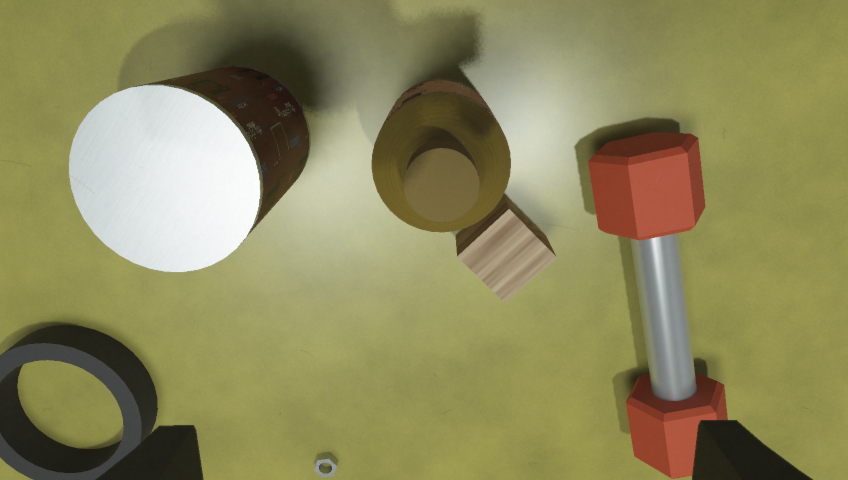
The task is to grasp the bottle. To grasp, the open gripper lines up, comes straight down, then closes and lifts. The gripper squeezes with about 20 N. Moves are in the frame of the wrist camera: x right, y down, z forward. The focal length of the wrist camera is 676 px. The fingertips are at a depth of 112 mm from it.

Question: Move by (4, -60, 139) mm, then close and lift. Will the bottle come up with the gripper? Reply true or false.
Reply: true
